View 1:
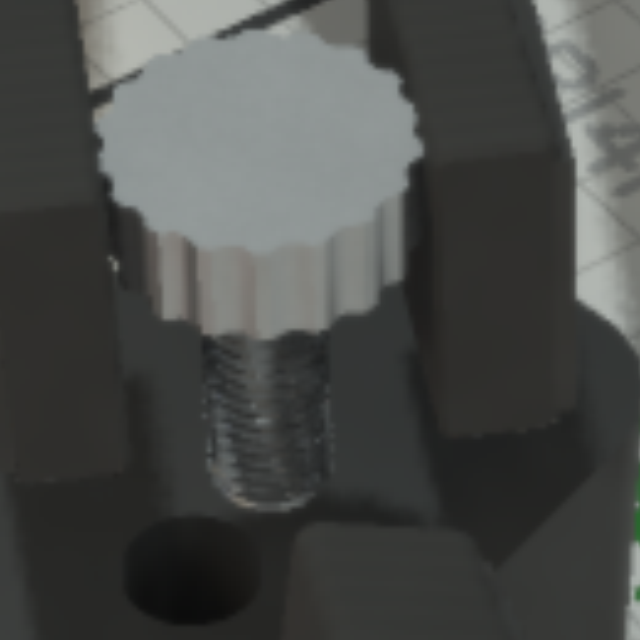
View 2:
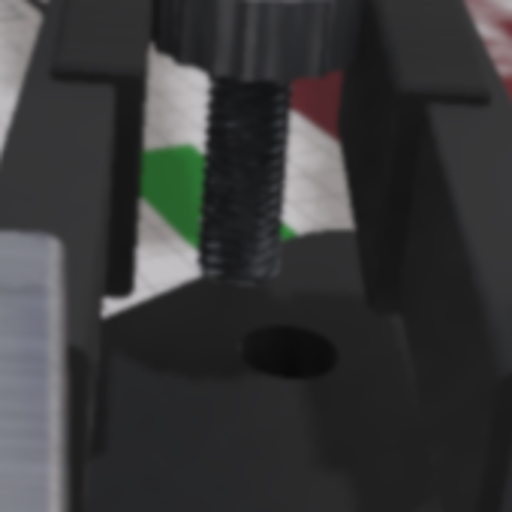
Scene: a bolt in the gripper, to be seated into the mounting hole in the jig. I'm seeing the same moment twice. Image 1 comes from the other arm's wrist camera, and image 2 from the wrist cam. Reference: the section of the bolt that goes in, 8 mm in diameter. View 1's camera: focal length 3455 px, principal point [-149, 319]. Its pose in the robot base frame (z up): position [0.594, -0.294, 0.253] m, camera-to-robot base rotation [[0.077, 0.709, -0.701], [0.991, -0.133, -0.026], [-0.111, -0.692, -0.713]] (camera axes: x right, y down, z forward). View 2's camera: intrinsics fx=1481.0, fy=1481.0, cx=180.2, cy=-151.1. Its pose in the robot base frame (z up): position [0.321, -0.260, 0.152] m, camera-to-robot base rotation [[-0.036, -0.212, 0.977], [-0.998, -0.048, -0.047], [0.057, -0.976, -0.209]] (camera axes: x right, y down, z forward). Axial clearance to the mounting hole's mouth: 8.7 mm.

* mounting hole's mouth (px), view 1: [191, 569]
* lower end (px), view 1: [269, 468]
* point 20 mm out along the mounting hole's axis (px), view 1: [178, 363]
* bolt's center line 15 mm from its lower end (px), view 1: [263, 306]
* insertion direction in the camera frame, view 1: [0.11, 0.69, 0.71]
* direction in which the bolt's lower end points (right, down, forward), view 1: [0.11, 0.69, 0.71]
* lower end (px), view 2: [237, 267]
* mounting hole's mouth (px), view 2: [288, 351]
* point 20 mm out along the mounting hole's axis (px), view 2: [304, 154]
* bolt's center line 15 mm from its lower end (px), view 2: [248, 116]
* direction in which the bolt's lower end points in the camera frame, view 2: [-0.06, 0.98, 0.21]
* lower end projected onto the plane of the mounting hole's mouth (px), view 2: [231, 351]
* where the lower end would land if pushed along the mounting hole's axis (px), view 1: [273, 554]
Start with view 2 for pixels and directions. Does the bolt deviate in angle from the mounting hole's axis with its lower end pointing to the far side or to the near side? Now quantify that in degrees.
0°
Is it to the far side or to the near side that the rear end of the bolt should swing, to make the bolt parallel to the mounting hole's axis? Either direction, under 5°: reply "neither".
neither
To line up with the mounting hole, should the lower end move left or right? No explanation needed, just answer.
right
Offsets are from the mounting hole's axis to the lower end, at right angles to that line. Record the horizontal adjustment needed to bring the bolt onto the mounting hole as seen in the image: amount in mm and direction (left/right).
5.4 mm right
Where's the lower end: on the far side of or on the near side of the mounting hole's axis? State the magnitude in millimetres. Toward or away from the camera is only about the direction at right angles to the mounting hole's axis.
near side, 1.1 mm
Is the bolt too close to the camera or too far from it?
Too close
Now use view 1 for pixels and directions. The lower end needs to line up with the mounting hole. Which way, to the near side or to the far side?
near side
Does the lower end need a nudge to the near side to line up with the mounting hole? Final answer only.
yes
